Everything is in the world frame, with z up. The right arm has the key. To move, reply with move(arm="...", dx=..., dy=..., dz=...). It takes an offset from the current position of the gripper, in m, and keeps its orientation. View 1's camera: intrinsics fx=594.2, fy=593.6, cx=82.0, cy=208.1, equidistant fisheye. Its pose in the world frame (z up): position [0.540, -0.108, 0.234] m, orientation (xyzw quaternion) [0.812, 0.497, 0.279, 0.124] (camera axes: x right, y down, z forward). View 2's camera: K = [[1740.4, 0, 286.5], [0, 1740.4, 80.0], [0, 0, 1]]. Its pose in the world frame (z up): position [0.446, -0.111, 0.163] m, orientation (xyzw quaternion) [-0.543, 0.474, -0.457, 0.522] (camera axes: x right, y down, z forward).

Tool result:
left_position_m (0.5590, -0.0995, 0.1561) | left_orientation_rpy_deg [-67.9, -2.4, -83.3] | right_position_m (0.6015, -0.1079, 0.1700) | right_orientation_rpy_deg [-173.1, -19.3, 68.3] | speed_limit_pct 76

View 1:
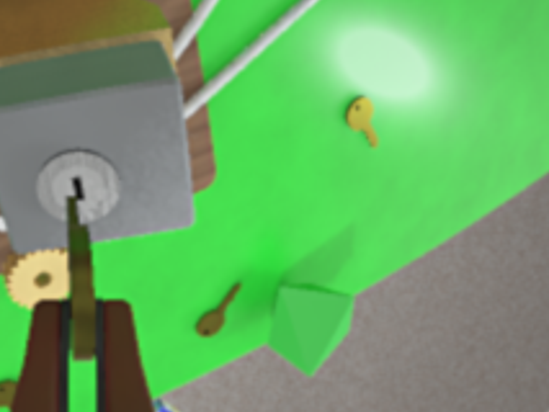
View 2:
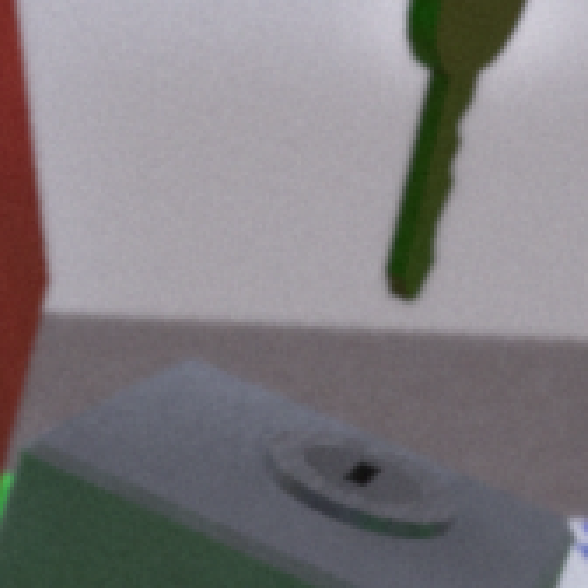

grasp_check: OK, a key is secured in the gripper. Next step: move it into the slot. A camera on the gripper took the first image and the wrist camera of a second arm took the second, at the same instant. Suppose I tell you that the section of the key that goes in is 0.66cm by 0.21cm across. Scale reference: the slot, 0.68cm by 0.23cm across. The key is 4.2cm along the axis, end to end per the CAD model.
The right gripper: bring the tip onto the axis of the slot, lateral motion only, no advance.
move(arm="right", dx=0.0094, dy=-0.0018, dz=0.0000)
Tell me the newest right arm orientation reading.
[-173.1, -19.3, 68.3]
